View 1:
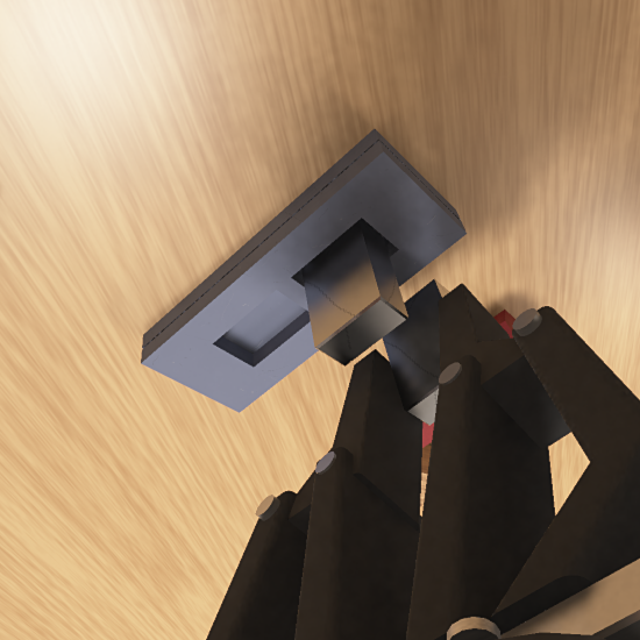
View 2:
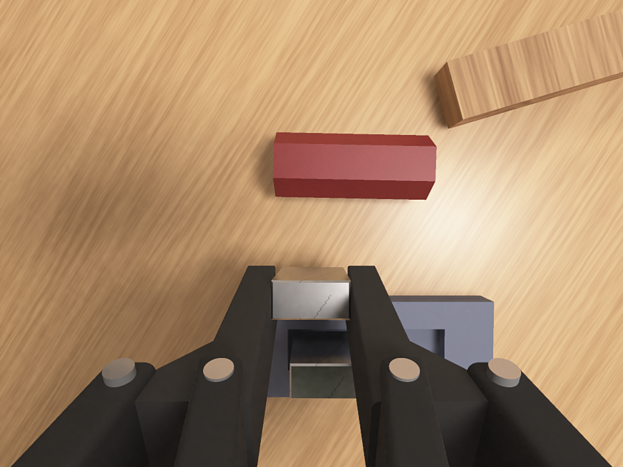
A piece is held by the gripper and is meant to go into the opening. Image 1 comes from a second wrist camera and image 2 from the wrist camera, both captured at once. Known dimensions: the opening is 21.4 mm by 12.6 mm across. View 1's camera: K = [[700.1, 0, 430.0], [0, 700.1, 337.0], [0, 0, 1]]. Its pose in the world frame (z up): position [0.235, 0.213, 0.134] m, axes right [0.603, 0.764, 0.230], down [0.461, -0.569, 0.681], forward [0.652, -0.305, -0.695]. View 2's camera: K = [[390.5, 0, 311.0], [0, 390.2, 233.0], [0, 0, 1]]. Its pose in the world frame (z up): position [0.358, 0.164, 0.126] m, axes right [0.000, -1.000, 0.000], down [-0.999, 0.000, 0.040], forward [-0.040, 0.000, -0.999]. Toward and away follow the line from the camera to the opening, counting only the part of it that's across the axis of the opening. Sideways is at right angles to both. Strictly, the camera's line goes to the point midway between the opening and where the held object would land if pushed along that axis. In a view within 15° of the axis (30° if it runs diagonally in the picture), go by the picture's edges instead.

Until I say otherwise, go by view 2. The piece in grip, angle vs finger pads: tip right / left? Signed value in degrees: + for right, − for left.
+1.1
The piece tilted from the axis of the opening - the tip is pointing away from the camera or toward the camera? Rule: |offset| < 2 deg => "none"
none
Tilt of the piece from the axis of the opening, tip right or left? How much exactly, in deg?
Right, 0.5 deg
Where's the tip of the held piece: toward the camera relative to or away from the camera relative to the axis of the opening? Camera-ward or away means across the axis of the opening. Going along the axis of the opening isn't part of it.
Toward
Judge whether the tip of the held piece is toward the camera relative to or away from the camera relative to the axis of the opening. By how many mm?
Toward, 32.0 mm
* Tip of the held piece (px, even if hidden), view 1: [416, 309]
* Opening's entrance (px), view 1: [264, 330]
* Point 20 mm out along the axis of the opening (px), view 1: [270, 393]
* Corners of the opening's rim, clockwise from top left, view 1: [212, 344], [276, 289], [316, 316], [253, 367]
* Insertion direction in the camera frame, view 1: [-0.23, -0.68, 0.69]
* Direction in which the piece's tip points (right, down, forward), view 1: [-0.26, -0.68, 0.69]
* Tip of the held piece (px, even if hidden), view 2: [312, 281]
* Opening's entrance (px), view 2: [409, 349]
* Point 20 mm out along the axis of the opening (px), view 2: [428, 376]
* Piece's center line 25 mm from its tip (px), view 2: [311, 297]
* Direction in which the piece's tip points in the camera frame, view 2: [0.02, -0.02, 1.00]
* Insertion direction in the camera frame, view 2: [0.00, -0.04, 1.00]
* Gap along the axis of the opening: 2.6 mm
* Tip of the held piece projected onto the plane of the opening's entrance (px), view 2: [312, 280]
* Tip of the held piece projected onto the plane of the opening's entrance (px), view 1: [414, 302]
